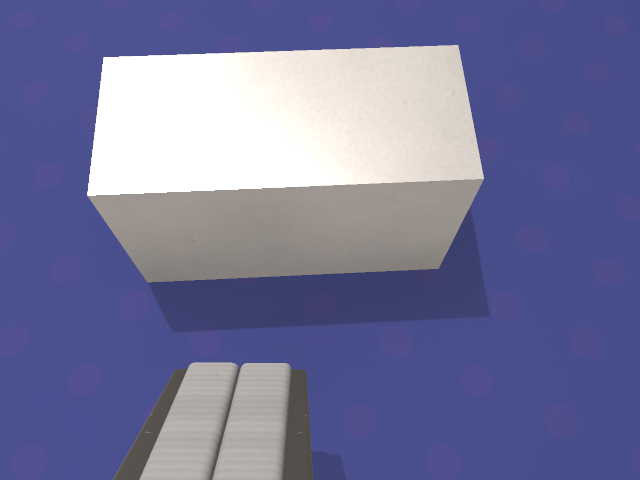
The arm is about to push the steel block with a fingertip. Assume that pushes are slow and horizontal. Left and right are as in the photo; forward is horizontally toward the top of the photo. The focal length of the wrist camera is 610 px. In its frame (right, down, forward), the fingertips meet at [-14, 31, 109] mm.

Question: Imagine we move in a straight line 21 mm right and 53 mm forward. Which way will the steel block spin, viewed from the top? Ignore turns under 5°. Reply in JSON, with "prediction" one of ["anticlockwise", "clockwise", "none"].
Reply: {"prediction": "anticlockwise"}

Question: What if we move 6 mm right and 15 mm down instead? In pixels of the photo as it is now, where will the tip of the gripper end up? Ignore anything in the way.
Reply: [280, 426]

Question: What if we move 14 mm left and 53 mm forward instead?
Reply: [190, 162]

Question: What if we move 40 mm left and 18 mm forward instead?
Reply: [38, 315]

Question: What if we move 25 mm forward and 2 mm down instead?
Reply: [248, 288]

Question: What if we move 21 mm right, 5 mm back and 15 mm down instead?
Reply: [353, 450]
